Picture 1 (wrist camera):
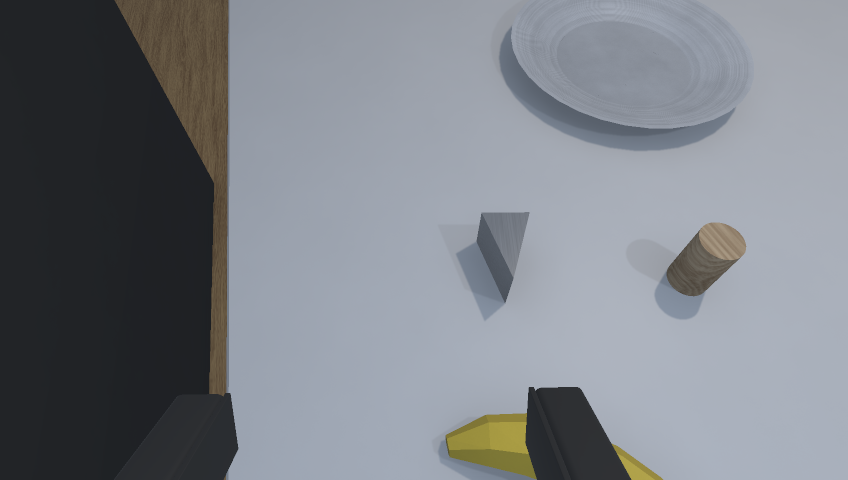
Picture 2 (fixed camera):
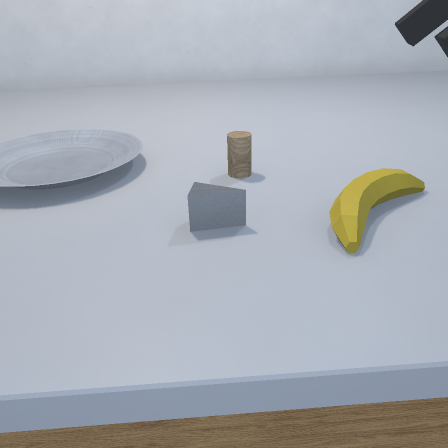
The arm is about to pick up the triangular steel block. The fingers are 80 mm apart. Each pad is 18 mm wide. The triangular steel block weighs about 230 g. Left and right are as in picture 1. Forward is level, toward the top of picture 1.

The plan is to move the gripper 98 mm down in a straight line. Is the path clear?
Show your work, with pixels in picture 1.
Path of the gripper's tip: (381, 417) to (396, 471)
Height above the table: 163 mm to 65 mm
Nothing is in the way.
Answer: Yes.
